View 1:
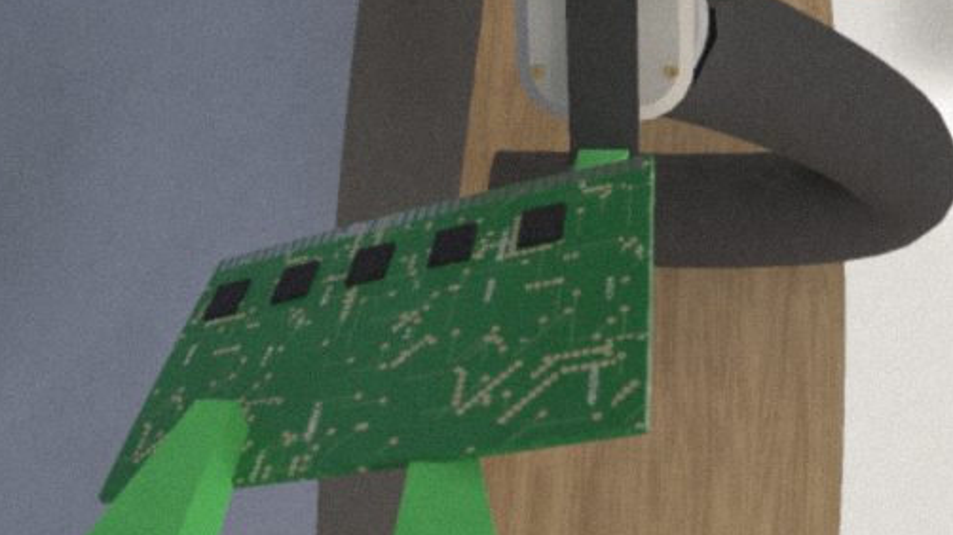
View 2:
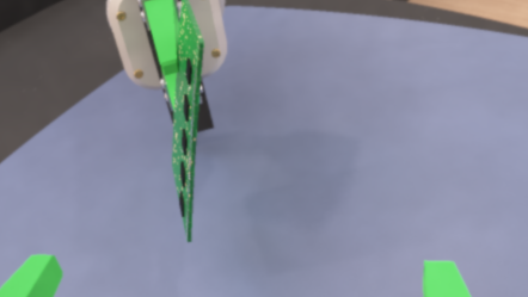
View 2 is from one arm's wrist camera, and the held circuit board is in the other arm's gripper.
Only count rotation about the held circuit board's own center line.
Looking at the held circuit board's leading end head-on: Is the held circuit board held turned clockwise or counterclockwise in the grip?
clockwise
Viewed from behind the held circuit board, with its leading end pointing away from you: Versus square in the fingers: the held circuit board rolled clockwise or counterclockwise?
counterclockwise
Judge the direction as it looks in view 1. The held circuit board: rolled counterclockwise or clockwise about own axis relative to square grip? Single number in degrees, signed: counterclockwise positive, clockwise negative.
17
